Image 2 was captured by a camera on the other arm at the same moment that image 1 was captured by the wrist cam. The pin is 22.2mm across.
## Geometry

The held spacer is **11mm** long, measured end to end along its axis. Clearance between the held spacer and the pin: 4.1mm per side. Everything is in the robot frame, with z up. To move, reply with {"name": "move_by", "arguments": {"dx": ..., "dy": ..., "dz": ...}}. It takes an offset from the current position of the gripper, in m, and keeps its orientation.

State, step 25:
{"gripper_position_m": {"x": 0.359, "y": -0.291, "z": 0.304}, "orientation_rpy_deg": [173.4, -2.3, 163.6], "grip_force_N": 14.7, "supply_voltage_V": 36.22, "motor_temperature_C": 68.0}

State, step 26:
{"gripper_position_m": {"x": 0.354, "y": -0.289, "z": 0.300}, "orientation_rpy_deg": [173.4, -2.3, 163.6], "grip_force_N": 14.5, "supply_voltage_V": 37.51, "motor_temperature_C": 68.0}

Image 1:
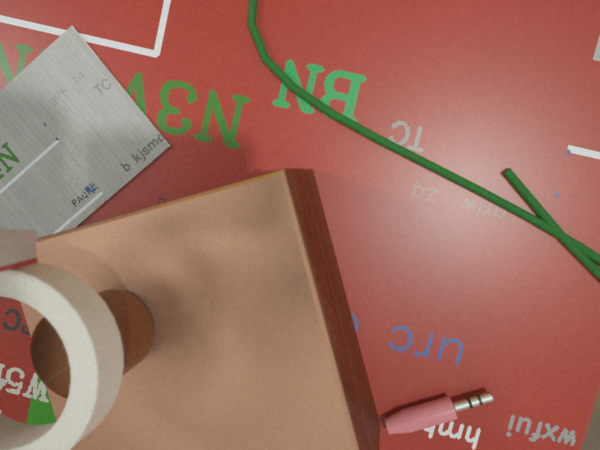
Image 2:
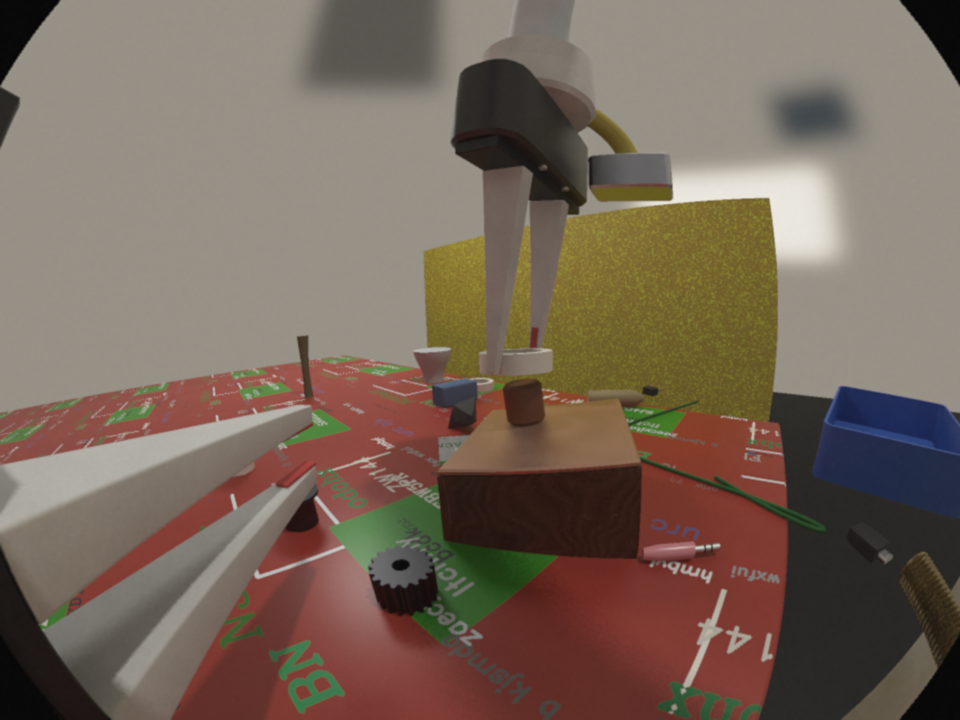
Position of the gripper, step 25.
{"x": 0.359, "y": -0.291, "z": 0.304}

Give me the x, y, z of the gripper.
{"x": 0.354, "y": -0.289, "z": 0.300}

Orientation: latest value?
[173.4, -2.3, 163.6]
